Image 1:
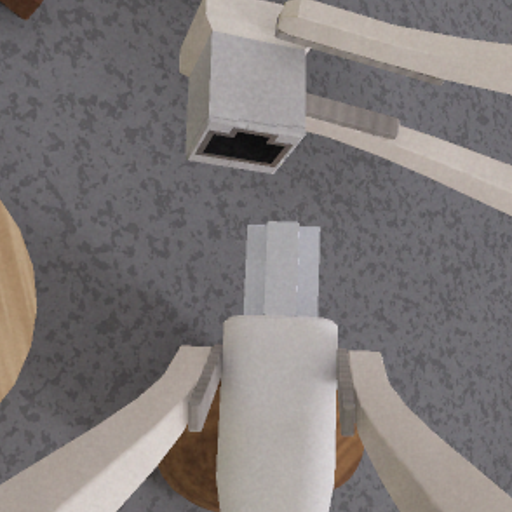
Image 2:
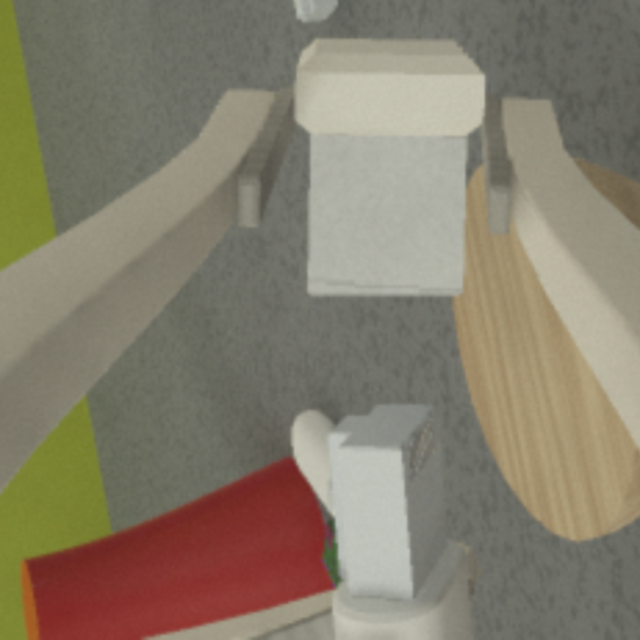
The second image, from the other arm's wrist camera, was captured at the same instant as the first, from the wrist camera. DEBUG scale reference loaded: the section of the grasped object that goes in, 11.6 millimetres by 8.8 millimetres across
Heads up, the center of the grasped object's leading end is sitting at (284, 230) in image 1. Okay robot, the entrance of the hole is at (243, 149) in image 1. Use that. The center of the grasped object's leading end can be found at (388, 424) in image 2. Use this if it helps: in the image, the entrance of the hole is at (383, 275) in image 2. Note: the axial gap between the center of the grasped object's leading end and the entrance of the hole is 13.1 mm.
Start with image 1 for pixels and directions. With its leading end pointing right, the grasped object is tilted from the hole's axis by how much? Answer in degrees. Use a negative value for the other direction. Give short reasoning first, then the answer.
Leading end at (284, 230)
30 mm back along its center line: (277, 416)
If it were straight, that would be at (282, 414)
The difference has a component of 4.8 px left
At about 6.48 px/mm, that's 4.8 / 6.48 = 0.7 mm
Its rear end leans asin(0.7 / 30) = 1° that way, so its leading end points right
So: 1
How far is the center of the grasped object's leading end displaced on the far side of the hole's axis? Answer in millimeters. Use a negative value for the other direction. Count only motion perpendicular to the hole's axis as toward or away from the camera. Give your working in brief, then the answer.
Image 1: leading end at (284, 230), hole at (243, 149)
Image 2: leading end at (388, 424), hole at (383, 275)
Let g be the gap along the axis, d the offset away from image 1's camera, and s the offset to the right in image 1
s ≈ 6.9 mm
In image 1 it looks 12.9 mm out along the axis: 0.89 g + 0.45 d - 0.01 s = 12.9
In image 2 it looks 0.8 mm across the axis (right is positive): 0.96 d - 0.28 s = 0.8
Solving: g = 13.1 mm, d = 2.8 mm
So: 2.8
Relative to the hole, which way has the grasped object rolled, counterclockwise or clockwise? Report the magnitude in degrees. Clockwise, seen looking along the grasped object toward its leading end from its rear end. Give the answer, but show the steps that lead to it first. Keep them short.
Across its leading end, its midline runs from (248, 229) to (319, 231)
Matched to the hole, that would run from (250, 226) to (317, 235)
So it's rolled about 21° counterclockwise
So: counterclockwise, 21 deg
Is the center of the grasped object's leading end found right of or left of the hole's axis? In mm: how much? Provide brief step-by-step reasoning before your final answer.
Leading end at (284, 230), hole at (243, 149)
Gap along the axis ≈ 13.1 mm
Pushed straight in, it lands at (284, 158)
Its miss has a component of 41.5 px right
Scale that way ≈ 6.02 px/mm
Offset = 41.5 / 6.02 = 6.9 mm
So: right, 6.9 mm
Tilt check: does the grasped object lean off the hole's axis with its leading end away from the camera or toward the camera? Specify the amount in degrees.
toward, 6 deg
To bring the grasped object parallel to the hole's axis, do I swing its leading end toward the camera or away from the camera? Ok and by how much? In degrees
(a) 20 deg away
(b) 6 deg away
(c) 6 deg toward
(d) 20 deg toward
b
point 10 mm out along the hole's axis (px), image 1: (242, 205)
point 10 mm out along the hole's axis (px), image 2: (381, 369)
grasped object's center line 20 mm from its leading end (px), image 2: (404, 619)
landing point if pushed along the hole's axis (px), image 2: (391, 294)
